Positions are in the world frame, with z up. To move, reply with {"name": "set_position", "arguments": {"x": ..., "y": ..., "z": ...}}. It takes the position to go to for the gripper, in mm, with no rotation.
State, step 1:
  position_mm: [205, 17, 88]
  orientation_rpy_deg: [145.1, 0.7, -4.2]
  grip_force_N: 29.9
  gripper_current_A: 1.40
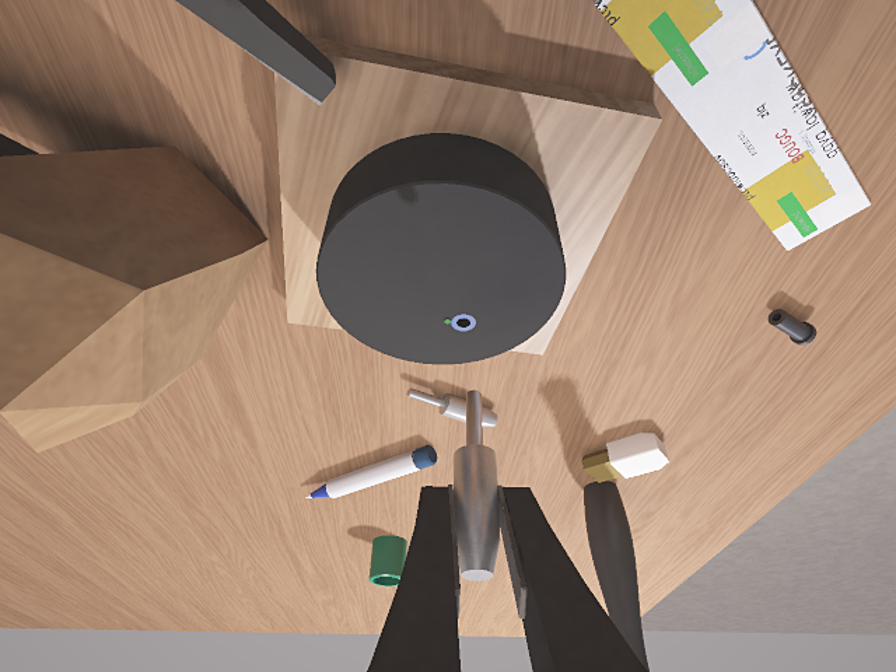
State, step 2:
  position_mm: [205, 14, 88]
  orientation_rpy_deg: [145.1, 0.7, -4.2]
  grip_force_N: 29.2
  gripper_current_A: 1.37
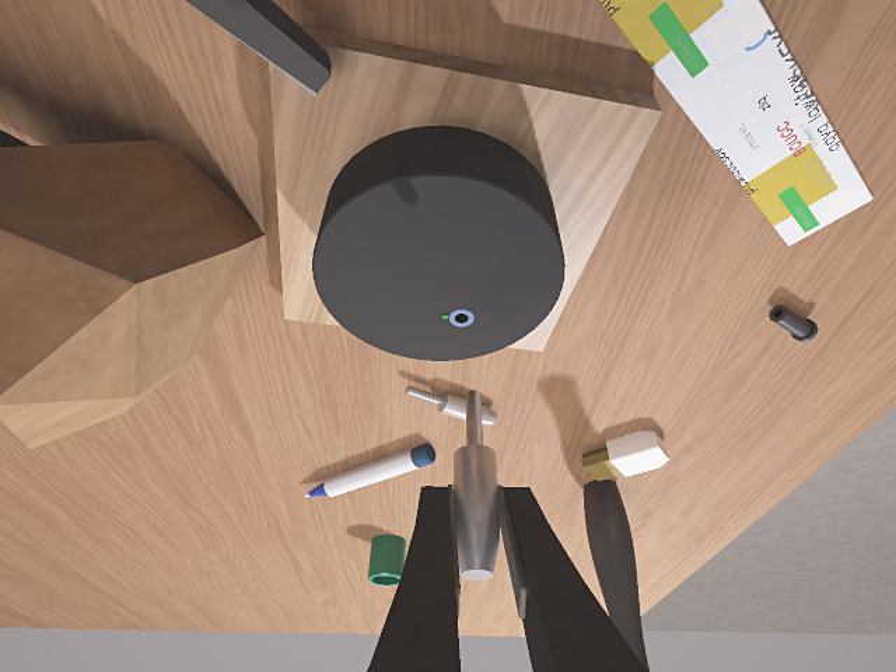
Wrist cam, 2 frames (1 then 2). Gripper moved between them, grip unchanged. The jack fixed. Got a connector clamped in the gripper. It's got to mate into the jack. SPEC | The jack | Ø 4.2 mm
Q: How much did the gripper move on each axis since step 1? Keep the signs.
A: [0, -3, 0]
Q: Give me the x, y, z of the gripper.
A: [205, 14, 88]
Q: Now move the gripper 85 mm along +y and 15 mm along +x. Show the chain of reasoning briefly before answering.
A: Now at [205, 14, 88]
Move by [15, 85, 0]
x: 205 + 15 = 220
y: 14 + 85 = 99
z: 88 + 0 = 88
Answer: {"name": "set_position", "arguments": {"x": 220, "y": 99, "z": 88}}
